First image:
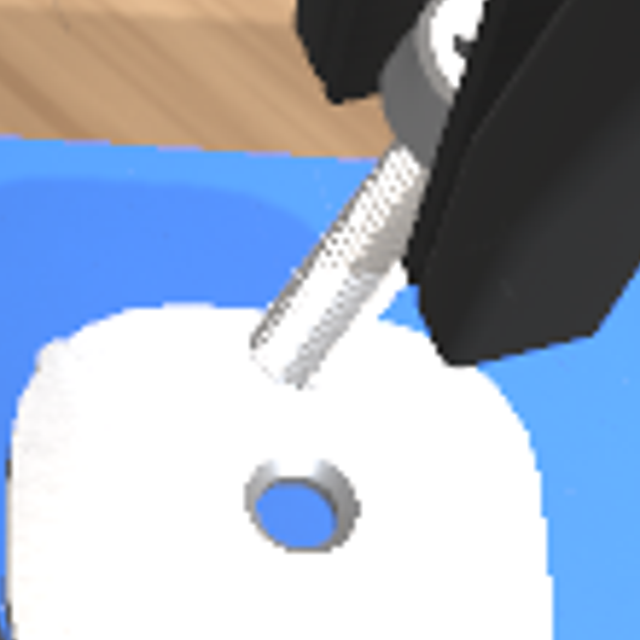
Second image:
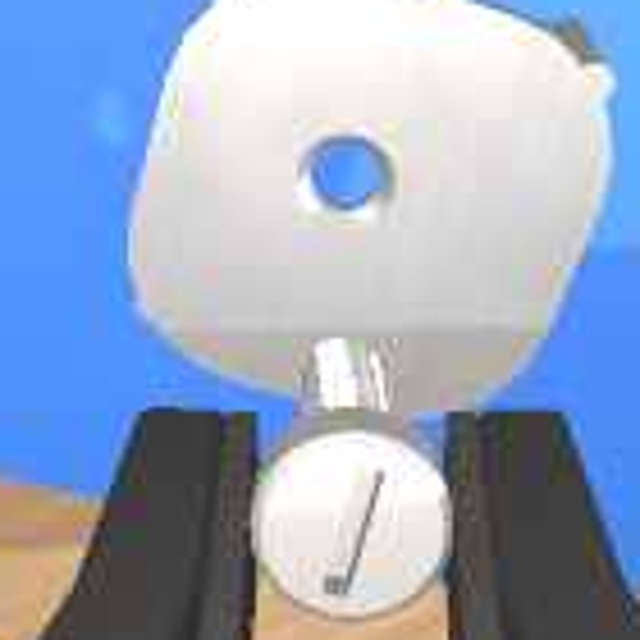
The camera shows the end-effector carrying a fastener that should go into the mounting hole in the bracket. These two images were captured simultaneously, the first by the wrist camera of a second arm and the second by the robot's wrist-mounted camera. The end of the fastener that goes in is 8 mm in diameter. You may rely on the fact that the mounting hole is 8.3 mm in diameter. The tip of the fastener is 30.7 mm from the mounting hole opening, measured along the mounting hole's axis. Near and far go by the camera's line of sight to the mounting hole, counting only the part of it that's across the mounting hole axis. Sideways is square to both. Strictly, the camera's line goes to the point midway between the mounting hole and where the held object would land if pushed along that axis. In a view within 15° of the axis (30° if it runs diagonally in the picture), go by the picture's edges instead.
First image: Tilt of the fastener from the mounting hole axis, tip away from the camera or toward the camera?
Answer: toward

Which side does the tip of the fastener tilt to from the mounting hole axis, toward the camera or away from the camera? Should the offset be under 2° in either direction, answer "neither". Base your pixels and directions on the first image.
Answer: toward

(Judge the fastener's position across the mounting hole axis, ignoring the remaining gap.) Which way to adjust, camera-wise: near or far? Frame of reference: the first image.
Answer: Far.

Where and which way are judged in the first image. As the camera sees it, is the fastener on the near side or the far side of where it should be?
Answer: the near side

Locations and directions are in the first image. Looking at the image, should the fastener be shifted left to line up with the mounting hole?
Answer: No

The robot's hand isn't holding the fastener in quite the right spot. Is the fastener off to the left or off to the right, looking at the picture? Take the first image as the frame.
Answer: It's off to the left.

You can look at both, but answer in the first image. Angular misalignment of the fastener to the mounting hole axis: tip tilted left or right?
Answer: left
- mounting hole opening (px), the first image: (301, 503)
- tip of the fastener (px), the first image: (290, 353)
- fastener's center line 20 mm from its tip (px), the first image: (394, 219)
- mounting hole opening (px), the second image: (345, 182)
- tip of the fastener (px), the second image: (340, 372)
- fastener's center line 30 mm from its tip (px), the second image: (349, 483)
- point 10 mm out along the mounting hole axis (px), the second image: (345, 216)
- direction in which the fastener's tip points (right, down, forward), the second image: [-0.05, -0.30, 0.95]
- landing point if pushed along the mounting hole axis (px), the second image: (340, 248)
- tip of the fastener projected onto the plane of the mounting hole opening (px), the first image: (221, 514)

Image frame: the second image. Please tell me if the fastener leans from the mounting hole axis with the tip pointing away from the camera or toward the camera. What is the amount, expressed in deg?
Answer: away, 11°
